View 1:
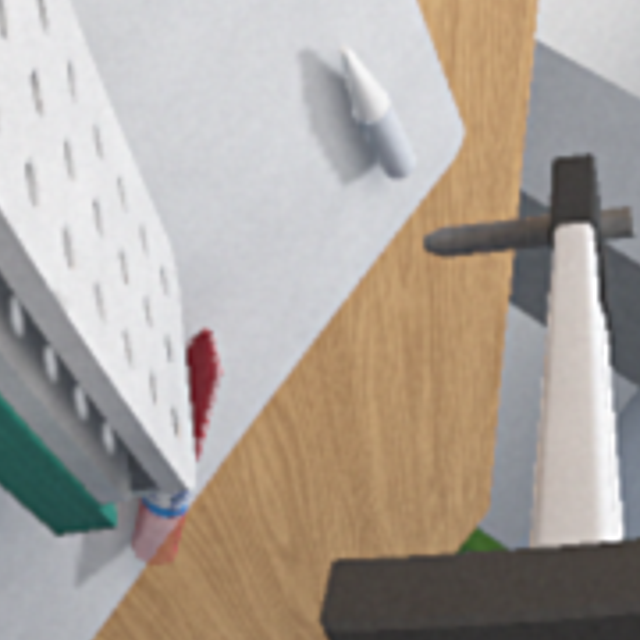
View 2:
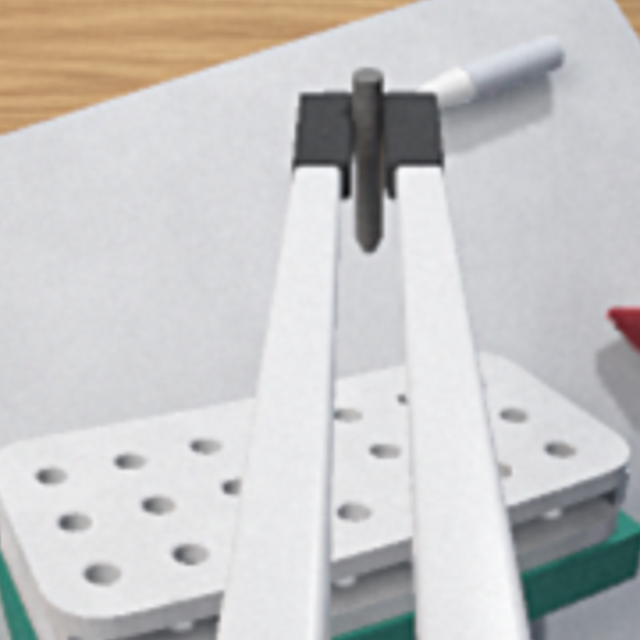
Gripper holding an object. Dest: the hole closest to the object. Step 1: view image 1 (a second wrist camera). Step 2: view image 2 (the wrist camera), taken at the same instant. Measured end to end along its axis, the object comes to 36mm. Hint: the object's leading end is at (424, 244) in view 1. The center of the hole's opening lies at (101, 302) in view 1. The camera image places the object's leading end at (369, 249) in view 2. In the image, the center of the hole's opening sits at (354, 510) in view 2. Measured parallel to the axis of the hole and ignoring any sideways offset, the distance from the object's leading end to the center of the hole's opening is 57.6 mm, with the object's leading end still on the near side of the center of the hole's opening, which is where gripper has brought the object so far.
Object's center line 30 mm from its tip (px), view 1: (597, 225)
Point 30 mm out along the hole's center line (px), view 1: (267, 272)
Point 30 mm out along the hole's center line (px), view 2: (360, 383)
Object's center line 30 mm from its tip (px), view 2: (367, 106)
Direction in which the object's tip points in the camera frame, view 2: [0.00, 0.89, 0.45]
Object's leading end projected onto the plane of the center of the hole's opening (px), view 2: (355, 508)
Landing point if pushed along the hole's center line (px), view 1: (102, 301)

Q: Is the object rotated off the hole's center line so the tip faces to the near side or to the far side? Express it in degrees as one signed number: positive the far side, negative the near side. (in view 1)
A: 14

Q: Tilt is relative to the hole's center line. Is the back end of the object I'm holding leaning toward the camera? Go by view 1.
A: Yes.

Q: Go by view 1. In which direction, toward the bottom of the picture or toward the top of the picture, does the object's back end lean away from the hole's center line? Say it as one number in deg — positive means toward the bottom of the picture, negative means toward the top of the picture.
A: 4
